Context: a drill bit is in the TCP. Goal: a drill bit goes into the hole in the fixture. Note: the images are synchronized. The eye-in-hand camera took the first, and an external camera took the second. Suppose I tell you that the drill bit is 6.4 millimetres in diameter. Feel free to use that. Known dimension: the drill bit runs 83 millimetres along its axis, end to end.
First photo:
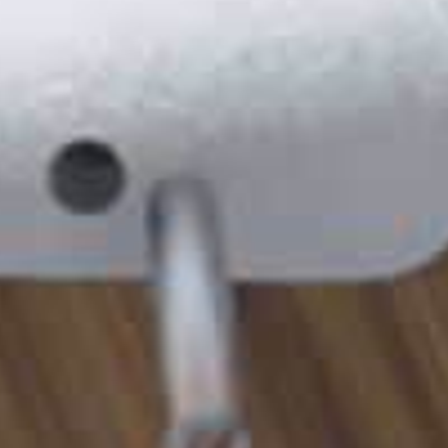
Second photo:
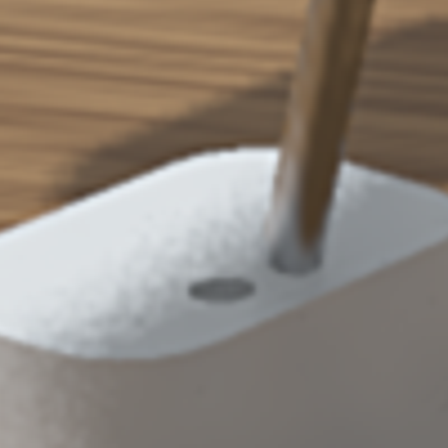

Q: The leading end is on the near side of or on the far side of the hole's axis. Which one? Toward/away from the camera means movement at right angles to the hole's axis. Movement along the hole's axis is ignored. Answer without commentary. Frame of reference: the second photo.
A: Far side

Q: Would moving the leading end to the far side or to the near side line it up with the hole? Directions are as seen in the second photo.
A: Near side

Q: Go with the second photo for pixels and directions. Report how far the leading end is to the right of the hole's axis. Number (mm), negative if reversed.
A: 7.0

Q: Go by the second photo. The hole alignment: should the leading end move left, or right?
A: Left

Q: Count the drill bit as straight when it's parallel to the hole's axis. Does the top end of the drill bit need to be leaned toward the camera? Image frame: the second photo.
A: No
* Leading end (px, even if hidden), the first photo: (181, 201)
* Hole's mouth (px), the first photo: (86, 177)
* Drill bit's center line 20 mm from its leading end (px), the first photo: (193, 324)
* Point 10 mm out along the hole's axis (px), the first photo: (80, 204)
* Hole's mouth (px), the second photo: (221, 289)
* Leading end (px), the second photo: (289, 262)
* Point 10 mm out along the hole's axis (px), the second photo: (214, 197)
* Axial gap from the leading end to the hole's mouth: 0.8 mm
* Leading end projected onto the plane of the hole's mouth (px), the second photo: (290, 269)
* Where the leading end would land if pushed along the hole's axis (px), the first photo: (181, 199)

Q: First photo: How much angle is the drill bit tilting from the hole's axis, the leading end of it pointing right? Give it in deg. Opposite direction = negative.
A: -3

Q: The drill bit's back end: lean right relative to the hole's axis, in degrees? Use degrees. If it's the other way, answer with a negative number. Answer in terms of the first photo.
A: 3
